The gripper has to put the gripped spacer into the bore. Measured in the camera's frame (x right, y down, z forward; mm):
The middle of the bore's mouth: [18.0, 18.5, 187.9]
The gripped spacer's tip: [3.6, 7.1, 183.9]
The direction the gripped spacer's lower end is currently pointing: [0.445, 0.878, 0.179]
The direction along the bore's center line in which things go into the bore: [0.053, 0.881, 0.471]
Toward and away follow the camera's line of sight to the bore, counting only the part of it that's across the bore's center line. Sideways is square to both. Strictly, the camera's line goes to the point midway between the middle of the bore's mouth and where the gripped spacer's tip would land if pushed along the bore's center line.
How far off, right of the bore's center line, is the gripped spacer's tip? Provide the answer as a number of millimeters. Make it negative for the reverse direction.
-13.9
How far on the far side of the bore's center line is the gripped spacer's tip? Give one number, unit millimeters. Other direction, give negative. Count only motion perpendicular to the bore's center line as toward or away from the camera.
1.4
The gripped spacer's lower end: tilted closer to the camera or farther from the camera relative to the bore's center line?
closer
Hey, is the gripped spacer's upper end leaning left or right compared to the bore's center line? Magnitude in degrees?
24 deg left
